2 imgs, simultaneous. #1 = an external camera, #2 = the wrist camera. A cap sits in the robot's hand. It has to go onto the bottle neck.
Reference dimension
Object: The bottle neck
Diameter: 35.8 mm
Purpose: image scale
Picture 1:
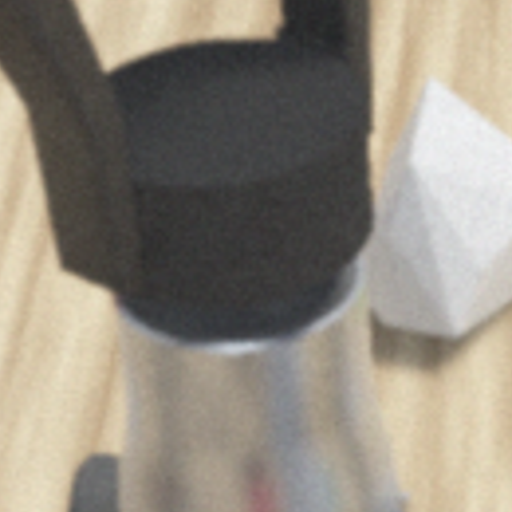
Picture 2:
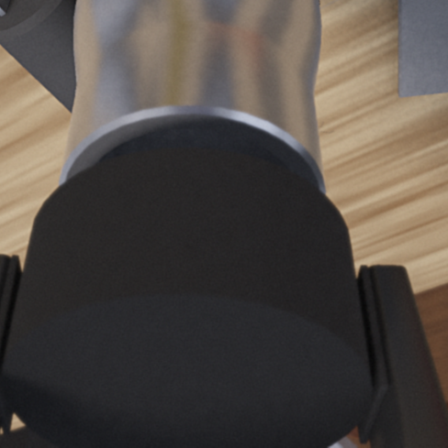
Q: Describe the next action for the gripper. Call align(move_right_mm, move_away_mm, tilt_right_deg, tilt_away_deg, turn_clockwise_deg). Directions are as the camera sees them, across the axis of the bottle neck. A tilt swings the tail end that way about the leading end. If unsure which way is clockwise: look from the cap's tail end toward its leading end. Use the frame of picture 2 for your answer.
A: align(0.0, -0.5, 0, 0, 0)
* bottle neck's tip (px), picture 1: (237, 275)
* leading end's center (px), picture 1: (229, 228)
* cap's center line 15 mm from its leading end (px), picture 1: (220, 135)
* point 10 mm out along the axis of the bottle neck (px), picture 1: (231, 215)
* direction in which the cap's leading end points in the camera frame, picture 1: [0.11, 0.84, 0.53]
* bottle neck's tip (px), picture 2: (191, 206)
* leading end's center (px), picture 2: (189, 255)
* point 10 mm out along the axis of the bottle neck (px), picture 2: (189, 268)
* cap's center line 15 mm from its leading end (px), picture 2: (186, 363)
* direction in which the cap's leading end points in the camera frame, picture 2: [0.03, -0.68, 0.73]
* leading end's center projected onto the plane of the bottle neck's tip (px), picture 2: (191, 208)
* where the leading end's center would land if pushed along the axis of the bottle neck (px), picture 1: (234, 274)
